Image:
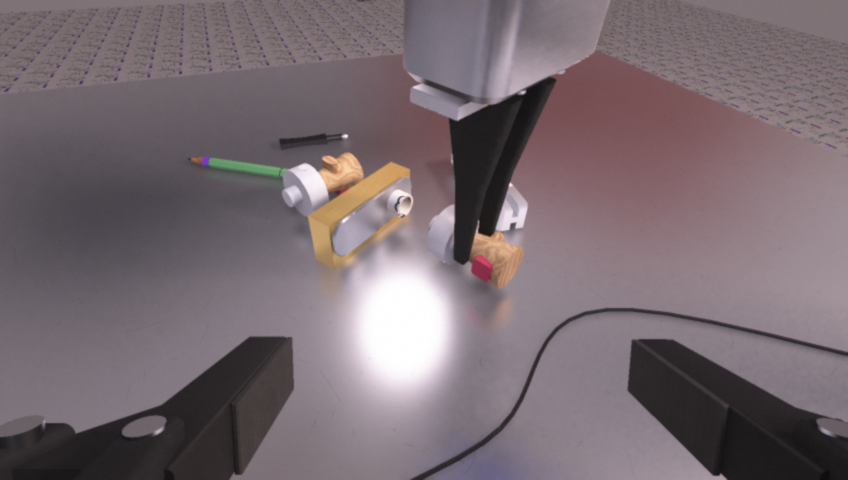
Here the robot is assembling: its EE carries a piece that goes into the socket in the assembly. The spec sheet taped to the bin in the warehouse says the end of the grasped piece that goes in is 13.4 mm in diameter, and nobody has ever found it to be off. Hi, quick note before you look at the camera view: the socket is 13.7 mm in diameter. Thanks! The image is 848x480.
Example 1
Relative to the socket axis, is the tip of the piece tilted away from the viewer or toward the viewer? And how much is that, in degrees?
away, 4°
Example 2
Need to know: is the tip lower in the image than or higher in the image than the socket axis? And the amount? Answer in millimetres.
lower, 2.8 mm
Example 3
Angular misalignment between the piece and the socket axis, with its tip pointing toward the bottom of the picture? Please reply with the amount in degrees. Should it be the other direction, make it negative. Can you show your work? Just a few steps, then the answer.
Tip at [434, 223]
50 mm back along its center line: [498, 261]
If it were straight, that would be at [503, 255]
The difference has a component of 7.5 px toward the bottom of the picture
At about 1.67 px/mm, that's 7.5 / 1.67 = 4.5 mm
Its tail end leans asin(4.5 / 50) = 5° that way, so its tip points toward the top of the picture
So: -5
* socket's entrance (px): [405, 206]
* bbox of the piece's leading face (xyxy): [428, 215, 440, 232]
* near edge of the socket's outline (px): [401, 204]
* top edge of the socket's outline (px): [409, 197]
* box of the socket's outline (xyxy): [399, 197, 411, 215]
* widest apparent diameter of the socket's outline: 20 px
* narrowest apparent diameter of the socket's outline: 10 px
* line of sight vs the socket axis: 61°
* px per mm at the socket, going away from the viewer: 0.7
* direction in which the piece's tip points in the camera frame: [-0.75, -0.46, 0.47]
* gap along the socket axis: 27.7 mm
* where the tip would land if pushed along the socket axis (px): [400, 208]
